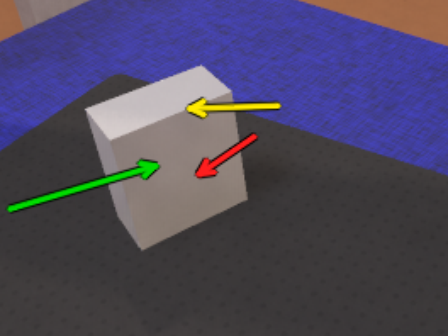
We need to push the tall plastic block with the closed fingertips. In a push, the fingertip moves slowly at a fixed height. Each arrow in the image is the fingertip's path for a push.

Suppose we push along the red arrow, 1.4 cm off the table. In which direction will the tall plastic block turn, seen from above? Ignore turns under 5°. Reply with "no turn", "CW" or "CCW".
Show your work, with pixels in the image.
The push goes from (254, 136) to (199, 174).
In the image, it goes mostly left.
The center of mass is at (171, 157). Projected to the push's height, it's at (178, 187).
The push's line passes through the center of mass.
Pushing left, through the center of mass, slides it with almost no turn.
Answer: no turn
